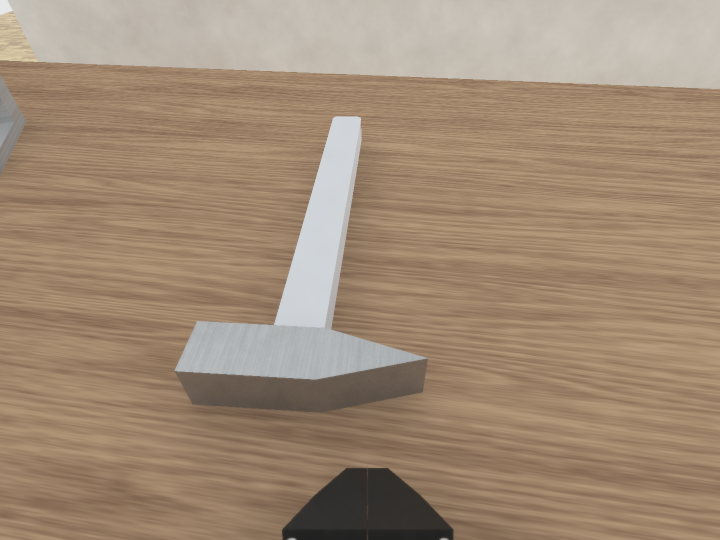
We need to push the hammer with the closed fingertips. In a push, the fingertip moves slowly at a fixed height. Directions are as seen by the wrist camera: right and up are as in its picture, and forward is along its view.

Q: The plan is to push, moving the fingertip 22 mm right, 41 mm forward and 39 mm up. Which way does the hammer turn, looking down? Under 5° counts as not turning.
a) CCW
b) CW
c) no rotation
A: a

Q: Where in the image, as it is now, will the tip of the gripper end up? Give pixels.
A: [415, 345]

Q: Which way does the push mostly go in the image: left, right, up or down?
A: up

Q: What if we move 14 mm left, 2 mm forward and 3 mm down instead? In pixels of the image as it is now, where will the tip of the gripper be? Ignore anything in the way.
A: [326, 487]
